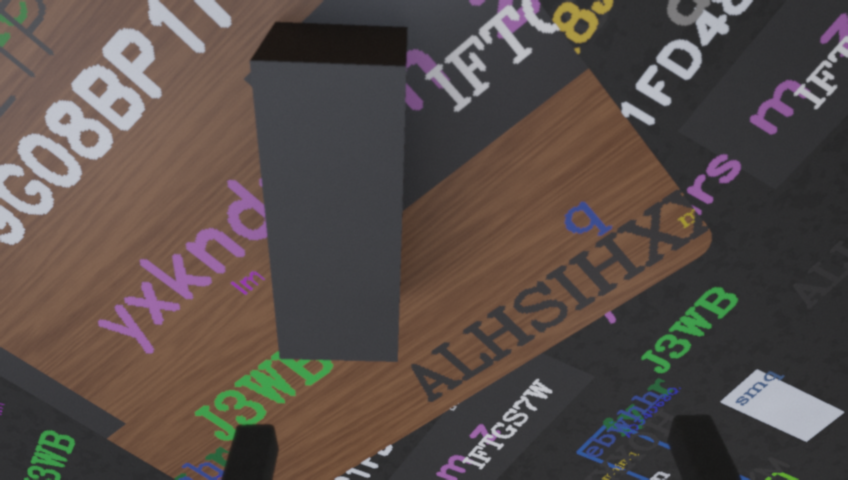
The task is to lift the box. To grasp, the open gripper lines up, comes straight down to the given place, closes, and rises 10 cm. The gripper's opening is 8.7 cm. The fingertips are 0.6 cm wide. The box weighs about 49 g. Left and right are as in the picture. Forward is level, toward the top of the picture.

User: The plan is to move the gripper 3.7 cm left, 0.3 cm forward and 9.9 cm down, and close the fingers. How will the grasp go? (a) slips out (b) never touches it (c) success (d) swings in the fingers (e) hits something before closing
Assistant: c
